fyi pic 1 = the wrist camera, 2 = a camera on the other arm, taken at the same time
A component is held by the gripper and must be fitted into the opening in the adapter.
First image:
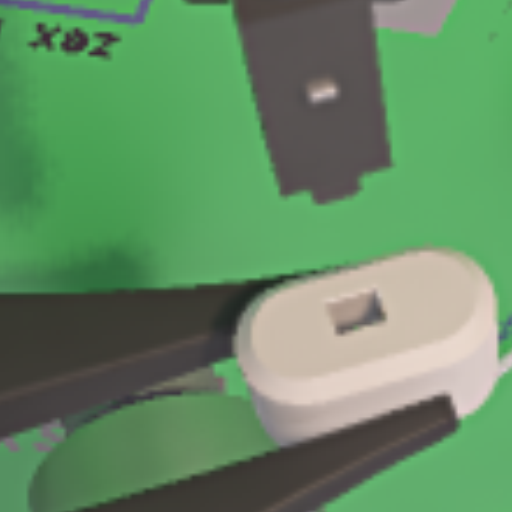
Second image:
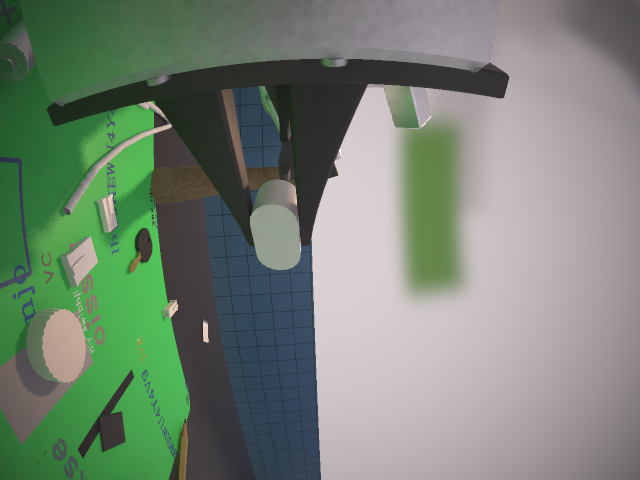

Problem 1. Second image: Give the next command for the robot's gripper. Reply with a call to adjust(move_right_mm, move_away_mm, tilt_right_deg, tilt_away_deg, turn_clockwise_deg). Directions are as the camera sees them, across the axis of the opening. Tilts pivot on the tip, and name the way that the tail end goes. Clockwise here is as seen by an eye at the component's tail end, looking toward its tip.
adjust(-0.1, -0.2, 0, 0, 0)
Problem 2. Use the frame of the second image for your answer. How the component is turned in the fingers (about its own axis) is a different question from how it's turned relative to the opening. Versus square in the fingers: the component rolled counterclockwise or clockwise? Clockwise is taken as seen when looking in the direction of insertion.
counterclockwise
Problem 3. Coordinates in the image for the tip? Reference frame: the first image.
[334, 192]
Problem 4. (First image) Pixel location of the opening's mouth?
[356, 311]
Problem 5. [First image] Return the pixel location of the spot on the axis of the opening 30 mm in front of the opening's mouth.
[323, 141]
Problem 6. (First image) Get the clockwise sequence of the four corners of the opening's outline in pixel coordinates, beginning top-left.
[326, 302], [375, 288], [385, 319], [336, 333]
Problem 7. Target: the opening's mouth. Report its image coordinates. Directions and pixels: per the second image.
[279, 208]
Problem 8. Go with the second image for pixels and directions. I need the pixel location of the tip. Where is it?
[285, 177]
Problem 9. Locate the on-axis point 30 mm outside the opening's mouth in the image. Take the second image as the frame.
[286, 168]
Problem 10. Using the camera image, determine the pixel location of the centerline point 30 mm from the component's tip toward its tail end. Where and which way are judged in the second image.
[291, 147]
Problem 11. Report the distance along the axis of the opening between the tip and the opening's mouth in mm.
22.2 mm
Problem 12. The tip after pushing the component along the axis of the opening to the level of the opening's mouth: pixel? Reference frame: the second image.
[279, 209]
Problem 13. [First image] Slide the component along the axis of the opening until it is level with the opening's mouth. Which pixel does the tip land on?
[357, 310]
